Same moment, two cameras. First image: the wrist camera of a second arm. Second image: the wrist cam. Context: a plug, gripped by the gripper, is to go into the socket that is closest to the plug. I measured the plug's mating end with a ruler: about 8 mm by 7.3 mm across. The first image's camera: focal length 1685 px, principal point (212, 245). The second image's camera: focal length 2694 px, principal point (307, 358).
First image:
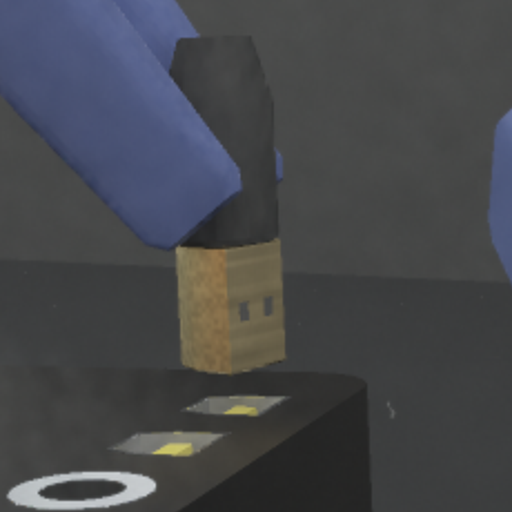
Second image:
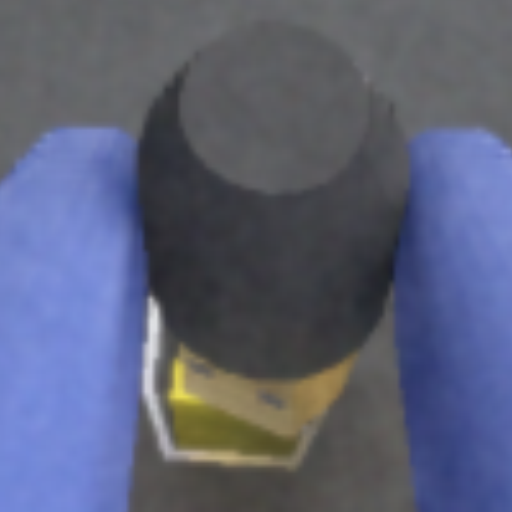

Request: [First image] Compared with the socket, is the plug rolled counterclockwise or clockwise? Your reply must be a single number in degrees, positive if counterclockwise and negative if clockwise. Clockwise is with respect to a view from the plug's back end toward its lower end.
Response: -19.8

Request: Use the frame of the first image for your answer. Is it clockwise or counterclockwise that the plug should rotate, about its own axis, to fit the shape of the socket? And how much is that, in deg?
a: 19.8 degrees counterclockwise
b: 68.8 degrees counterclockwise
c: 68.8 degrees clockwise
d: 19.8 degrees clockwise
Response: a

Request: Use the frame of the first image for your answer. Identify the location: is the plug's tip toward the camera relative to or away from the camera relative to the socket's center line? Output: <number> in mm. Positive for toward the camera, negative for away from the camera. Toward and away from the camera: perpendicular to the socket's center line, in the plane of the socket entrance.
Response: 1.4

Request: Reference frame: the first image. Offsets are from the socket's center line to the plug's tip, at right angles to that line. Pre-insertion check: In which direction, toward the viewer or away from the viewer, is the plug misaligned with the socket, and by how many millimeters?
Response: Toward the viewer, 1.4 mm

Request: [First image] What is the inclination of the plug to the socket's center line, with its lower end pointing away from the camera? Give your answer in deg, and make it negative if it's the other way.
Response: 0.0
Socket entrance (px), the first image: (234, 405)
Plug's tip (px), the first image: (229, 365)
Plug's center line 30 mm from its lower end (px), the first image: (214, 51)
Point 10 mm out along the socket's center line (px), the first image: (229, 303)
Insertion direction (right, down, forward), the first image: [0.05, 0.99, 0.10]
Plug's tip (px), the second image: (268, 350)
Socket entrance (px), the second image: (238, 378)
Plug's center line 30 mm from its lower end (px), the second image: (274, 119)
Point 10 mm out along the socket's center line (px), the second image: (237, 318)
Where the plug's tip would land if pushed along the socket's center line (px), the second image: (267, 374)
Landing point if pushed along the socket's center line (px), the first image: (232, 408)

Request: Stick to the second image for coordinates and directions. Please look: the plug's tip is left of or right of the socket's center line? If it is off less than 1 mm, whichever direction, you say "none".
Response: Right

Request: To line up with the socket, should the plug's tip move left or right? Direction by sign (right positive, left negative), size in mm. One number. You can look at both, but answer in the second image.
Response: -1.4

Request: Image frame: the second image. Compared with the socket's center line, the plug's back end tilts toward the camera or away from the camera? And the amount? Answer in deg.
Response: 0.0 degrees
